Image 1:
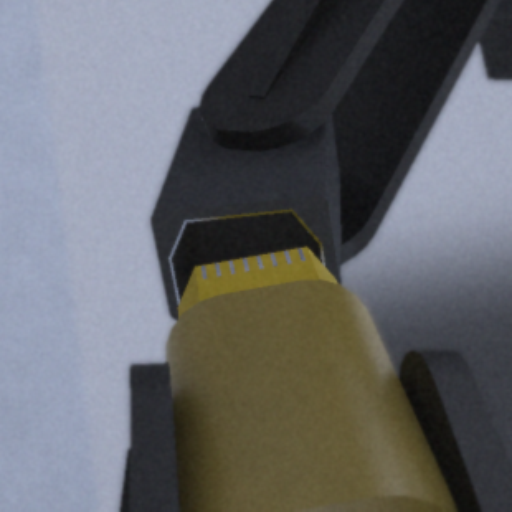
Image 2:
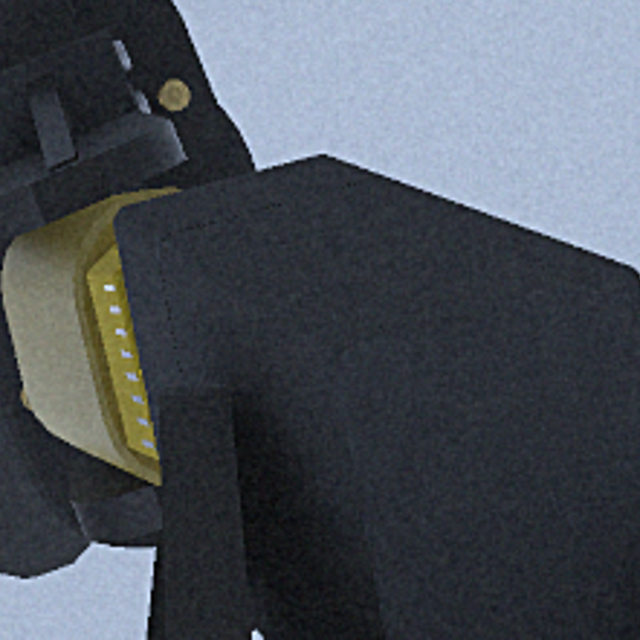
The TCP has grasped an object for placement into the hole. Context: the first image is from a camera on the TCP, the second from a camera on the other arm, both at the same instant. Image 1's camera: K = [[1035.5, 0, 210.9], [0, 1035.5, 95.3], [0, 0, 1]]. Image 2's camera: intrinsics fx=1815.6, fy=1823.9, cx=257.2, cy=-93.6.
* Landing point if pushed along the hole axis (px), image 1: (263, 258)
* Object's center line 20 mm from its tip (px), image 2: (154, 333)
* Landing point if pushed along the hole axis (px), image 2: (263, 378)
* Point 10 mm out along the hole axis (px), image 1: (240, 296)
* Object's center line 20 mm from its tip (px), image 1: (279, 388)
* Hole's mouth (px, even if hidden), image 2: (256, 345)
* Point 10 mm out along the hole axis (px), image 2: (214, 316)
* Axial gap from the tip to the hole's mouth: 12 mm
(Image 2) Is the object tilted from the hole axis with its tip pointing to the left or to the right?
Left
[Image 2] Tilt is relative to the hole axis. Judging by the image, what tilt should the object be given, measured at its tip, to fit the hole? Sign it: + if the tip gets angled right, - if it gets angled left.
2°
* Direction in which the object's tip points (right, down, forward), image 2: [0.29, -0.18, -0.94]
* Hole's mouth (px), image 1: (246, 260)
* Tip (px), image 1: (258, 301)
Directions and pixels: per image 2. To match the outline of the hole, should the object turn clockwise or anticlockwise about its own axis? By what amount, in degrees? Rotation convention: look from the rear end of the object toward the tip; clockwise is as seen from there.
Anticlockwise, 1 degree
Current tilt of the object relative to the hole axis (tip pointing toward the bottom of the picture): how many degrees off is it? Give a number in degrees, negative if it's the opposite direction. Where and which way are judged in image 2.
-11
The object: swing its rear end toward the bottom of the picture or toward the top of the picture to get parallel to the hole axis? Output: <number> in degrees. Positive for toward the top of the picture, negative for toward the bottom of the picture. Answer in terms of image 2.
11
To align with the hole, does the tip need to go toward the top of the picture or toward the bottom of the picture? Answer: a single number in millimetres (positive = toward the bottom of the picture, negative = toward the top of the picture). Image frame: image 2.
-2
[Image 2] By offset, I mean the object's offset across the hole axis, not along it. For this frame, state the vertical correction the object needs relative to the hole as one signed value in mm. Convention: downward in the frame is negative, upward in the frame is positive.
+2 mm
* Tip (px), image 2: (214, 342)
